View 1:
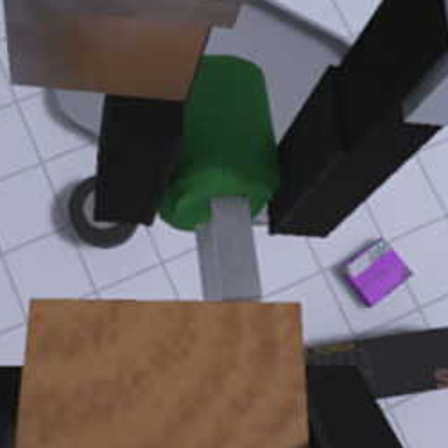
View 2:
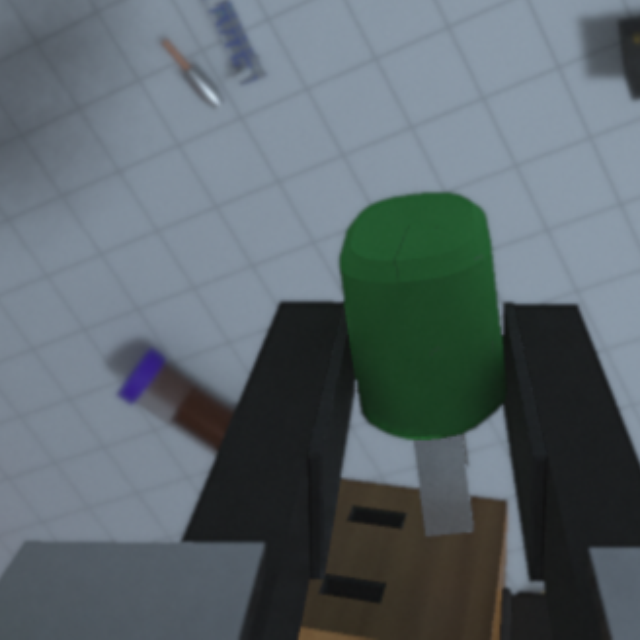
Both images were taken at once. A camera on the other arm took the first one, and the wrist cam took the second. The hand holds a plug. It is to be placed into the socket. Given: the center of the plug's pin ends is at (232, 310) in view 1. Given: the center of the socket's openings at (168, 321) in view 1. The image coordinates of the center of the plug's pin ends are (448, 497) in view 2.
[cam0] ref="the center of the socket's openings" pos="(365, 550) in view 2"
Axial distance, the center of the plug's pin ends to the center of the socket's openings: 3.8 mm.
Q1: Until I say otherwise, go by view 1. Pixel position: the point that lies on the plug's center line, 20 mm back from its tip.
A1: (217, 195)
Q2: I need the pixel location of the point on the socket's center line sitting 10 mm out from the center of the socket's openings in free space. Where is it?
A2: (169, 258)
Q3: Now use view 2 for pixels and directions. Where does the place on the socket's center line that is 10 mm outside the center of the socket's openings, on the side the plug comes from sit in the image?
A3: (365, 483)
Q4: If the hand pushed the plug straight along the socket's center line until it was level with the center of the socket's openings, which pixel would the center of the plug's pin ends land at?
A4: (448, 521)
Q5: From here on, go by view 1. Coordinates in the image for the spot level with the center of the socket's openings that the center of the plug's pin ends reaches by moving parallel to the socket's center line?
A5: (233, 333)
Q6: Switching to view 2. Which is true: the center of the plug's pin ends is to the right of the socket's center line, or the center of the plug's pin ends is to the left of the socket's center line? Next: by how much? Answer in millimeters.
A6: 11.4 mm right
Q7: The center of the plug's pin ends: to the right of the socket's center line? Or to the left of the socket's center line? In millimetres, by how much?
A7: 11.4 mm right
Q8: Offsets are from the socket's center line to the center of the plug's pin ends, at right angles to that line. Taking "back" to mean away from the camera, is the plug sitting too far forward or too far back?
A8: too far back
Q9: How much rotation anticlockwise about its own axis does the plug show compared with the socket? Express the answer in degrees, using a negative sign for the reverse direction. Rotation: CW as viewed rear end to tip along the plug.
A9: 10
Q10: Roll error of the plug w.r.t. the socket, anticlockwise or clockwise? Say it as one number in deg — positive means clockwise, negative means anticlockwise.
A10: -10
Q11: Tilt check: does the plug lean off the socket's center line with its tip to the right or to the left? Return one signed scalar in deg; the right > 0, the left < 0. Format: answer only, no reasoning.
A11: 7
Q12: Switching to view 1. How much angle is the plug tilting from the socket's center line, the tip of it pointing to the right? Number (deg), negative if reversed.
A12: 7
